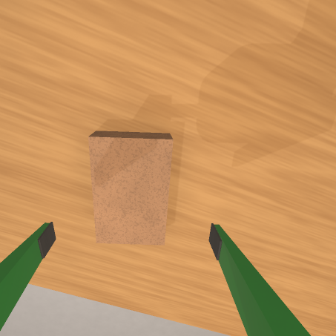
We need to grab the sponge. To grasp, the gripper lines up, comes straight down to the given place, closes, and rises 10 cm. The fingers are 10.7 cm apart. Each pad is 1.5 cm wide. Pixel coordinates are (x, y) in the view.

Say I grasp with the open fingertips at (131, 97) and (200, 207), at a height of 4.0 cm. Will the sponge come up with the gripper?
No.
